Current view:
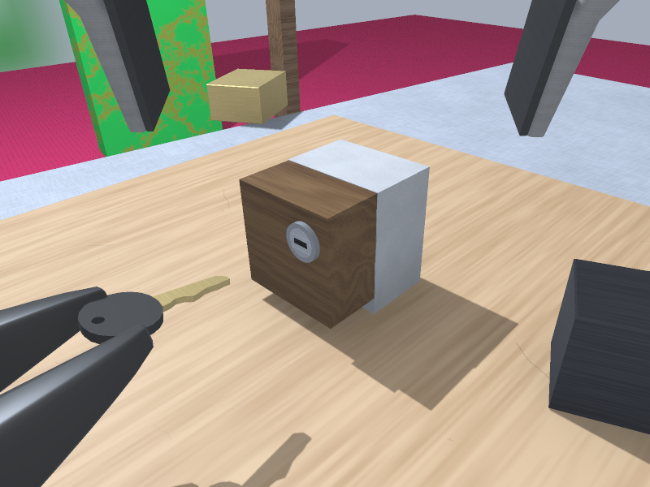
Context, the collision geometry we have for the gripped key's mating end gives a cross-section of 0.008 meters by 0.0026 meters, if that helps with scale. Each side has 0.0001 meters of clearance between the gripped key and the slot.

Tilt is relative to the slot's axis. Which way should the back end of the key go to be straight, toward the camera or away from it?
Away from the camera, by 5°.
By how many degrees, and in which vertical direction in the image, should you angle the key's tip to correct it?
8° up
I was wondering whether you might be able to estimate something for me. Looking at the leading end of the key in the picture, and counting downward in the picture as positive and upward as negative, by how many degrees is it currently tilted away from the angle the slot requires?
+8°
